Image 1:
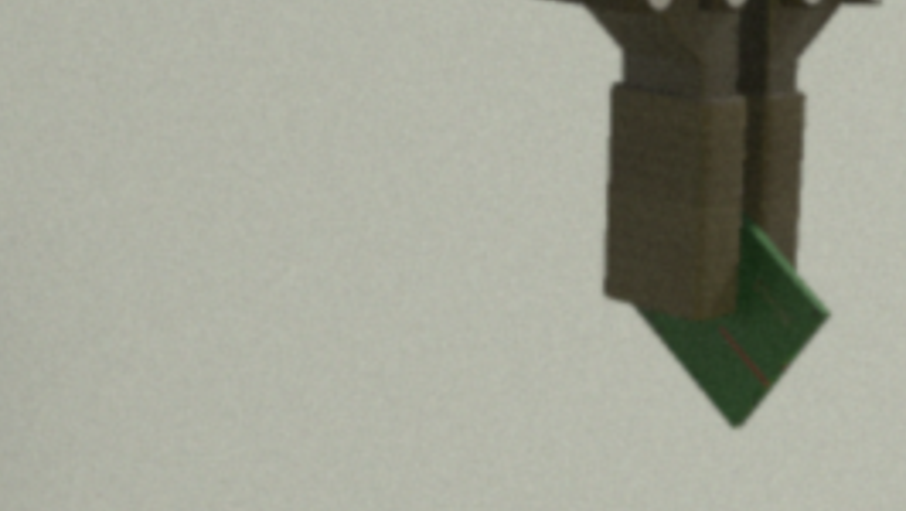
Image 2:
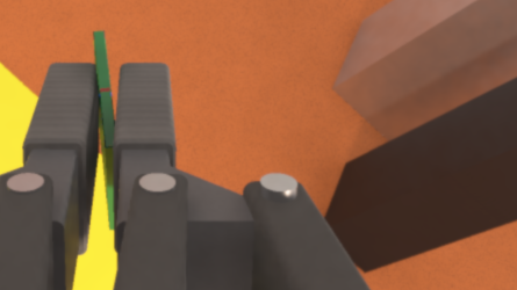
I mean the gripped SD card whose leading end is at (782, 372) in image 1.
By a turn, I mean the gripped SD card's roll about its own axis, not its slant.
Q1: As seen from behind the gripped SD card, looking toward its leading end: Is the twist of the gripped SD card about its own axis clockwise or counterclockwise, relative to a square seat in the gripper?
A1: counterclockwise

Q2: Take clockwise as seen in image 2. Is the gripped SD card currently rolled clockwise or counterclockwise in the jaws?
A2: counterclockwise

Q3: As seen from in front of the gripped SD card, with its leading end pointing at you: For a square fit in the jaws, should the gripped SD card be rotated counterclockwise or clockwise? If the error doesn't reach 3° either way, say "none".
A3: counterclockwise

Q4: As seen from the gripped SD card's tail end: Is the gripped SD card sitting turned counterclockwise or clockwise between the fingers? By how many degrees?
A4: 7° counterclockwise
